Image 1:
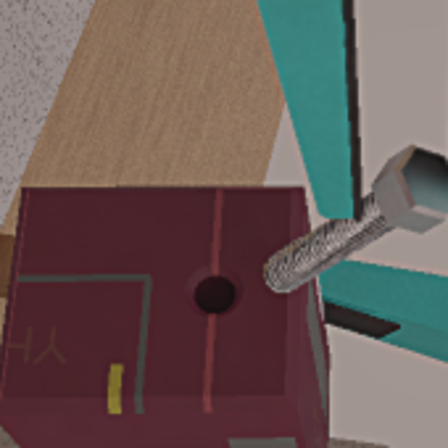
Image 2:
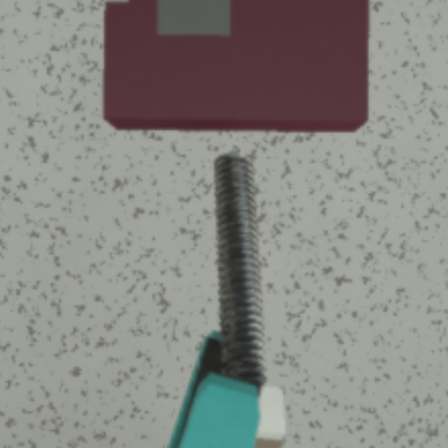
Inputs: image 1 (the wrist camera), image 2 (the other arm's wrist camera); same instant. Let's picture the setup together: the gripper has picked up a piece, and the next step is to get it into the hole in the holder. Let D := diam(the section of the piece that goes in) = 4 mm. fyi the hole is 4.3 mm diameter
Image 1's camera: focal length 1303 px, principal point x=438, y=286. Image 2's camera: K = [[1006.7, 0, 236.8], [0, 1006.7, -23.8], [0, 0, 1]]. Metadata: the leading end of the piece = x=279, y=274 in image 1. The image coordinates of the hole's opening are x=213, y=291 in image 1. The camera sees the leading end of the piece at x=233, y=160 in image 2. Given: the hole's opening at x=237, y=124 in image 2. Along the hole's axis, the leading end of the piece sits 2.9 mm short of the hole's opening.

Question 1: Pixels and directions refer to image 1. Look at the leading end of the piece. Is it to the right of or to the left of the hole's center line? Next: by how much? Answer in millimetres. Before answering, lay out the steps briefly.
Tip at x=279, y=274, hole at x=213, y=291
Gap along the axis ≈ 2.9 mm
Pushed straight in, it lands at x=281, y=287
Its miss has a component of 66.7 px to the right
Scale that way ≈ 9.91 px/mm
Offset = 66.7 / 9.91 = 6.7 mm
So: Right, 6.7 mm
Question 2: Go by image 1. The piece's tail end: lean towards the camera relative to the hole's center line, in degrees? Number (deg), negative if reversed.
14
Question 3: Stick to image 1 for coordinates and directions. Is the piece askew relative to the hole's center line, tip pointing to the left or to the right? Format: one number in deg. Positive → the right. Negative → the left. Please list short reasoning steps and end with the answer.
Tip at x=279, y=274
20 mm back along its center line: x=391, y=205
If it were straight, that would be at x=257, y=174
The difference has a component of 122.4 px to the right
At about 11.44 px/mm, that's 122.4 / 11.44 = 10.7 mm
Its tail end leans asin(10.7 / 20) = 32° that way, so its tip points to the left
So: -32
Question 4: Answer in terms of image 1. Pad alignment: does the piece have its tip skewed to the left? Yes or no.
Yes
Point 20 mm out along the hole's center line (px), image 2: x=235, y=318
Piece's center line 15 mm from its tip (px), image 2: x=240, y=312
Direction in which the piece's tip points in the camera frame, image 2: [-0.05, -0.79, 0.62]
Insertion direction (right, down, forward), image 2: [0.01, -1.00, 0.05]
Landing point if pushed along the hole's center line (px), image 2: x=233, y=130
